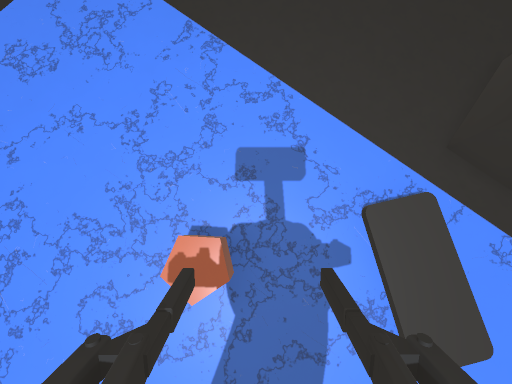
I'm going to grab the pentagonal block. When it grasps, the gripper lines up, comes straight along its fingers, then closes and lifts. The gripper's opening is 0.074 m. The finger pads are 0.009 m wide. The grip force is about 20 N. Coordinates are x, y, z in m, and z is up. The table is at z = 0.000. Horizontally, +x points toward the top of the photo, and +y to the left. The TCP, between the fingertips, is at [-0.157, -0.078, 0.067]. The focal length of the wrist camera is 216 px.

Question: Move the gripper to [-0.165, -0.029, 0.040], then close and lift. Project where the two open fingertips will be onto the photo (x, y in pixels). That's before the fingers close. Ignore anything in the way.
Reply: [134, 280] and [240, 280]

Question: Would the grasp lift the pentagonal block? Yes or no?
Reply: No

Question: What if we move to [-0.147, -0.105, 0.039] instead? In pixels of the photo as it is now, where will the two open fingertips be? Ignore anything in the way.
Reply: [242, 255] and [344, 254]

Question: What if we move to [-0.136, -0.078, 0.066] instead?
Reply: [196, 240] and [318, 240]

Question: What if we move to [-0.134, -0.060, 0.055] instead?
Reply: [173, 236] and [285, 236]

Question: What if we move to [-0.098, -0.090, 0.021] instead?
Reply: [226, 191] and [314, 191]
